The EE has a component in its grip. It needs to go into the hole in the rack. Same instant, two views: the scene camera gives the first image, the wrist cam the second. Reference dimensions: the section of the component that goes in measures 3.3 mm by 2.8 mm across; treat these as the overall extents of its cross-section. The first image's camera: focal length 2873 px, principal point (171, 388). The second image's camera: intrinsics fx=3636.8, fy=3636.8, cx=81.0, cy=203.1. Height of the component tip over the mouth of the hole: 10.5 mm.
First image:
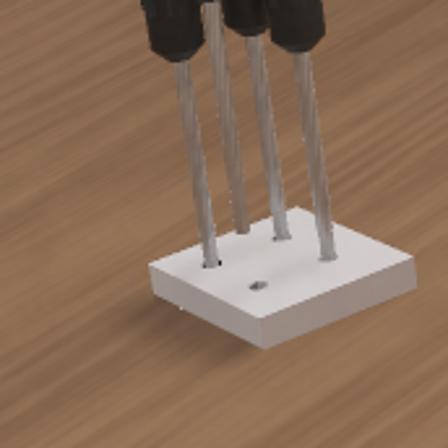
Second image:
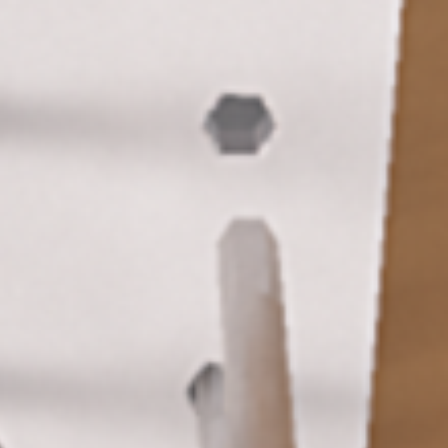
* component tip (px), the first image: (242, 232)
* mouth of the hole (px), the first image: (257, 285)
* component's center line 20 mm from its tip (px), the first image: (229, 134)
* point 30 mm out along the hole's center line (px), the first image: (235, 140)
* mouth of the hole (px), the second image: (240, 126)
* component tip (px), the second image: (247, 241)
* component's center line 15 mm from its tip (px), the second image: (255, 363)
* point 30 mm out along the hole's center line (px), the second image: (264, 359)
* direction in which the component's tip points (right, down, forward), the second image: [0.01, -0.39, 0.92]
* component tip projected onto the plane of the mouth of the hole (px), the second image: (240, 165)
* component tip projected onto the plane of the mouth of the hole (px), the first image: (250, 282)

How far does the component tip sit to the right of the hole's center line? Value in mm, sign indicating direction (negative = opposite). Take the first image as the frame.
-1.3

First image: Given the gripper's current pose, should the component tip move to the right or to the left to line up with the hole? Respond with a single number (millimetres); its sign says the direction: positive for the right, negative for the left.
1.3

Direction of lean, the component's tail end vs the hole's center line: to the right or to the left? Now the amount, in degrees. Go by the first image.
1 degree right

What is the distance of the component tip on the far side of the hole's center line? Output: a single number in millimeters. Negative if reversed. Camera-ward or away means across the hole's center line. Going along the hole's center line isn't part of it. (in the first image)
2.0

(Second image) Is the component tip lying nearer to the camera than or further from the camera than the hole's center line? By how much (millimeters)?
2.3 mm further
